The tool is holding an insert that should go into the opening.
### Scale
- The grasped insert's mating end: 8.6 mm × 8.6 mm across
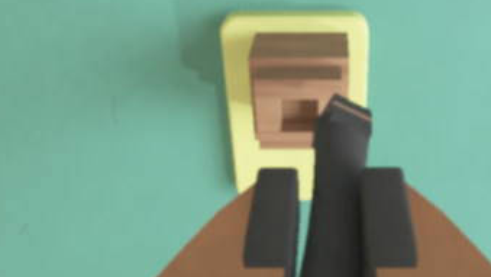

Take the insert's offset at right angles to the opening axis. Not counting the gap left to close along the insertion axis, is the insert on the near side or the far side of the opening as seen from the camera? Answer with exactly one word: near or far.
near
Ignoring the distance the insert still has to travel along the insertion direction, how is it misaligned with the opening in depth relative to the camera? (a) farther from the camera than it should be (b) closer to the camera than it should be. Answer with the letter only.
b
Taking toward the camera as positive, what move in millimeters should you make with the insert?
-8.9 mm
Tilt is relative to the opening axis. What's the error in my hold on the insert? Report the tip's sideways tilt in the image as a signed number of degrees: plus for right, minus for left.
4°
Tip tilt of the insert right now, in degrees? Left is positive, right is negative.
-4°
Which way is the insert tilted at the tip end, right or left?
Right
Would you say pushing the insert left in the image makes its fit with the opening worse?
No
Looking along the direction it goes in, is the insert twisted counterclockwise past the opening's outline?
No.
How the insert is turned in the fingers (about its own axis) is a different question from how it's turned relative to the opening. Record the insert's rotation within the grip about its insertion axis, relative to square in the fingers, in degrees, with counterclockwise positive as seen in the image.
-28°
